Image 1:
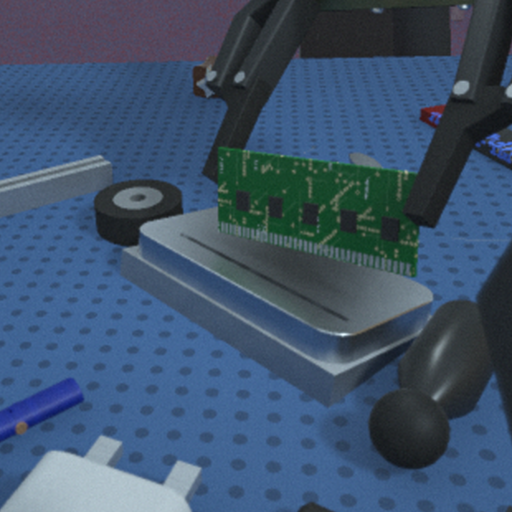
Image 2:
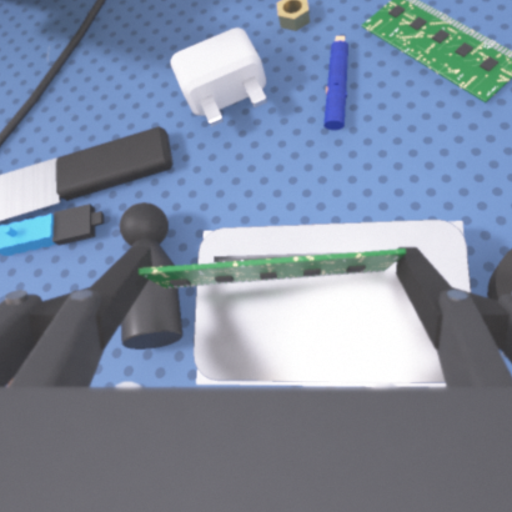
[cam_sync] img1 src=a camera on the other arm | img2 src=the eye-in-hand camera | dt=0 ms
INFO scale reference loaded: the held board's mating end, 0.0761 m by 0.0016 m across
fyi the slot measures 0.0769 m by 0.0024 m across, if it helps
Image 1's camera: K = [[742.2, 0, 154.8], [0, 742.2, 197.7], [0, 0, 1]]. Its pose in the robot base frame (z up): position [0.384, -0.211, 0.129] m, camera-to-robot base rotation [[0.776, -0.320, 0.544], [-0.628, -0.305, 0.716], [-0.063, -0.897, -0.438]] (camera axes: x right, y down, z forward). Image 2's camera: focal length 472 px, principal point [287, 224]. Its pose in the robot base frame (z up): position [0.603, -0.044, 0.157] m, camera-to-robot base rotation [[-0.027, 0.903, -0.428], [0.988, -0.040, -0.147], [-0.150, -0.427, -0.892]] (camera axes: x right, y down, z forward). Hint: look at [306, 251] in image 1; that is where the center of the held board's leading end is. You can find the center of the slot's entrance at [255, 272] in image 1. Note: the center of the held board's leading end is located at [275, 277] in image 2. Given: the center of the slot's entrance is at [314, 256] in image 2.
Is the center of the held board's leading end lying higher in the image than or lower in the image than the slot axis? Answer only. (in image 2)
lower
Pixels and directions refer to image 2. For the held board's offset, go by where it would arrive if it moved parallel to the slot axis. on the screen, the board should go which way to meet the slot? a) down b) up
b
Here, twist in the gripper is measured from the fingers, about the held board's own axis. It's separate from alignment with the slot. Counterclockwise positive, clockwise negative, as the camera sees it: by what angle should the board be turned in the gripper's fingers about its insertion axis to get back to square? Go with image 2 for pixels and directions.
-4.5°
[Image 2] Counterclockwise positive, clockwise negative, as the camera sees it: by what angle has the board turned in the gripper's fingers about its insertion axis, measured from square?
4.5°
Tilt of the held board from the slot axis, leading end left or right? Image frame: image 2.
left
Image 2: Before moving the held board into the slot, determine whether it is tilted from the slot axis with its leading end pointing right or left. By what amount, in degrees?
8.8 deg left
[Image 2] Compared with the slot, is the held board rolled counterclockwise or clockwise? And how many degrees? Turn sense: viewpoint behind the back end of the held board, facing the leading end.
4.5 deg counterclockwise
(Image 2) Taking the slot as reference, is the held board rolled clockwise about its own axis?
no
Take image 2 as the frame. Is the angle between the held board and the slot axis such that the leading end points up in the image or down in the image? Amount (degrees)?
0.2 deg down
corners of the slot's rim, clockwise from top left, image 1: [180, 235], [185, 234], [347, 318], [343, 320]
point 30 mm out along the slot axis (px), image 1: [266, 188]
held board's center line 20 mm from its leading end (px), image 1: [307, 192]
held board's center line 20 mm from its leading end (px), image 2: [274, 267]
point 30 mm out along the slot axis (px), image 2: [304, 237]
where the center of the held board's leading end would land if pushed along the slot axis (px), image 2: [280, 282]
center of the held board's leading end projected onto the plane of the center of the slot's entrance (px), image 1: [302, 280]
